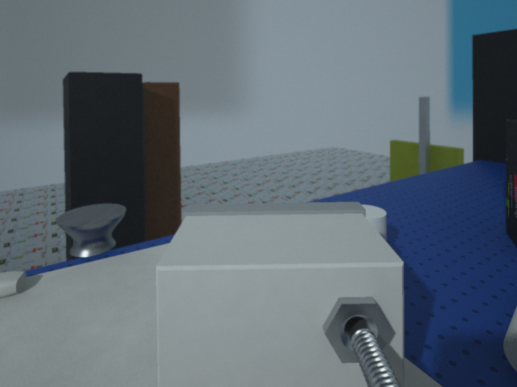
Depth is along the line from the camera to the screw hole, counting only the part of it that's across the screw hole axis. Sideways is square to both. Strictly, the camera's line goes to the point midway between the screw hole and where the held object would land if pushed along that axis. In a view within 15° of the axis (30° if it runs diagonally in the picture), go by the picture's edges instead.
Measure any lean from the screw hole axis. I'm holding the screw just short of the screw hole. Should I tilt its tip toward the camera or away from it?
Away from the camera.
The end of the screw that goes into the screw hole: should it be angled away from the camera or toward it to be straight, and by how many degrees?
Away from the camera, 2.7°
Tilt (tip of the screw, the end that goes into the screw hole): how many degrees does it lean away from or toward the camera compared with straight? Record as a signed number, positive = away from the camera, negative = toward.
-2.7°
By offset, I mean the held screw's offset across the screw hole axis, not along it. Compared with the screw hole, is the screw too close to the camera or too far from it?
Too close
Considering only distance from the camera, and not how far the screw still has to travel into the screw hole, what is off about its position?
It is too close to the camera
